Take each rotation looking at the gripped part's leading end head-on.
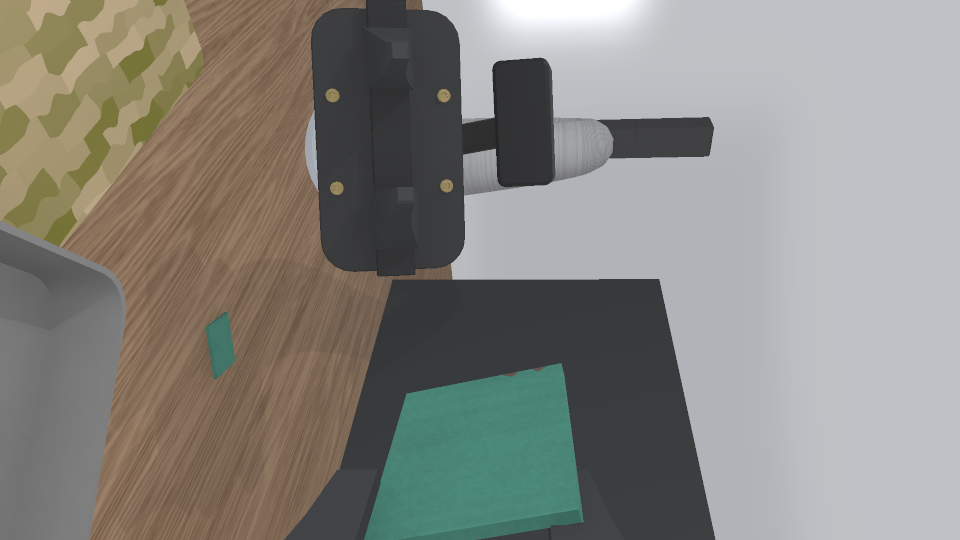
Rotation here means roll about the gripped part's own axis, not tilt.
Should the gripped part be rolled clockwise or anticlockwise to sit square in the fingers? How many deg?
Anticlockwise, 12 degrees
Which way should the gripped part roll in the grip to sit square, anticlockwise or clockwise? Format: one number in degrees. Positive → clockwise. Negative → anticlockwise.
-12
